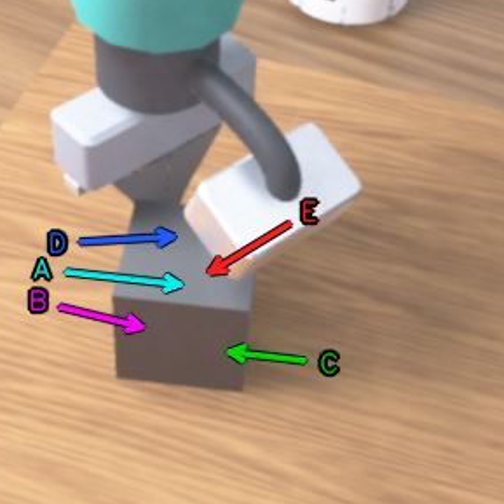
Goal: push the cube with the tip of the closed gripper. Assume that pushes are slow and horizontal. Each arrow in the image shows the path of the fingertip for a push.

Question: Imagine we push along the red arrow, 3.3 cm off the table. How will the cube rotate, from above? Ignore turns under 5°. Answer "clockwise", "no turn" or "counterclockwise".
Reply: no turn
